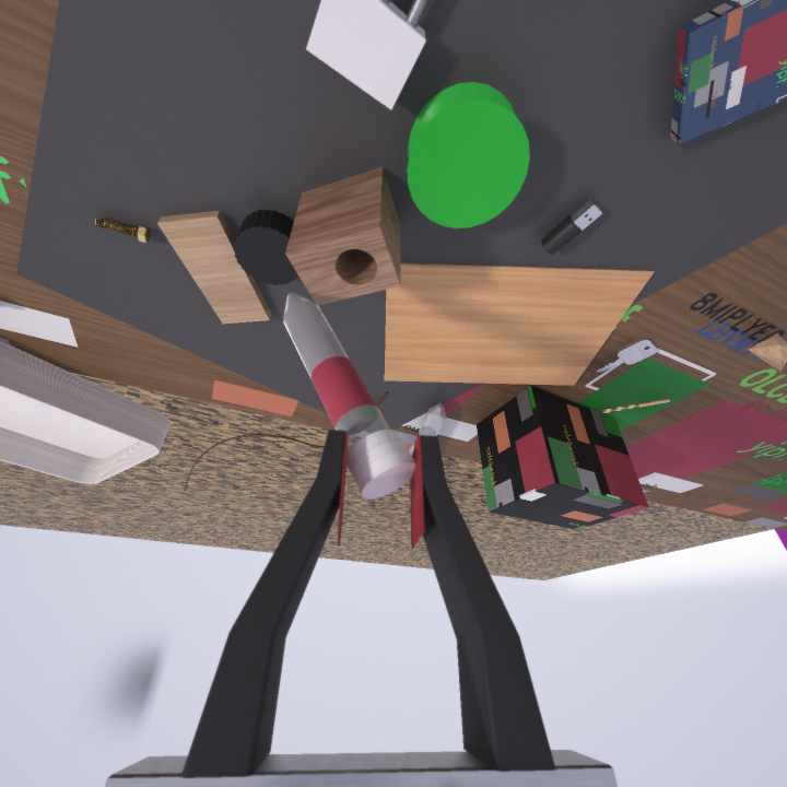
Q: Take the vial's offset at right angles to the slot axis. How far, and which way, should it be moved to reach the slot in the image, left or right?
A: 27.0 mm right

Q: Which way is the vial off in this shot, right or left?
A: It's off to the left.

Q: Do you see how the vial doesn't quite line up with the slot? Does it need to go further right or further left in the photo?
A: It needs to go further right.

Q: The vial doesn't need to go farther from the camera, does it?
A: No, it doesn't.

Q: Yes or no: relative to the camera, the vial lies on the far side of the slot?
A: Yes

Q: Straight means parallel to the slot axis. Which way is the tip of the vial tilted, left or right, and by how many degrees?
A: Left, 26 degrees

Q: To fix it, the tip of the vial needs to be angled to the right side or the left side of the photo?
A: It needs to be angled to the right side.

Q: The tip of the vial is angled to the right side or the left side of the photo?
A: It is angled to the left side.
